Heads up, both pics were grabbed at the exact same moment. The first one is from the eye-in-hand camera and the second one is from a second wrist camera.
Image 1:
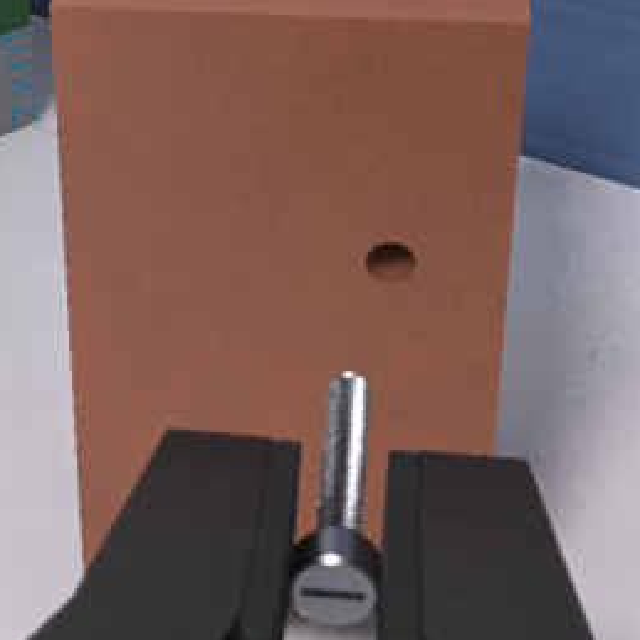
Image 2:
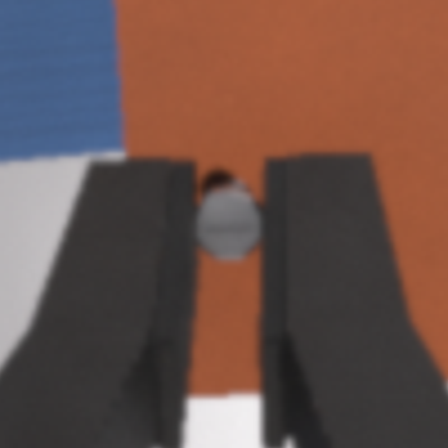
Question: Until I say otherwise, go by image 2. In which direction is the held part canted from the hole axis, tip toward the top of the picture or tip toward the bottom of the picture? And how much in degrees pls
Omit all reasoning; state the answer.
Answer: 0°

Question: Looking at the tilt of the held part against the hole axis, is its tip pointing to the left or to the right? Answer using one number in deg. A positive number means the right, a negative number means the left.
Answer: 0

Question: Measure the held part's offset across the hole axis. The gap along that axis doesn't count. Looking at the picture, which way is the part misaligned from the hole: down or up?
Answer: Up
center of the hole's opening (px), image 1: (390, 263)
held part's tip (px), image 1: (350, 388)
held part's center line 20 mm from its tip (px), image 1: (334, 584)
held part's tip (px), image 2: (237, 197)
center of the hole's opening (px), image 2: (219, 188)
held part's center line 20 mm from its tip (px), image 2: (228, 224)
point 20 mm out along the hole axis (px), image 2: (209, 211)
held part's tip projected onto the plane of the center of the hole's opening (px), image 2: (242, 180)
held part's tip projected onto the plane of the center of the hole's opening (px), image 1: (360, 267)
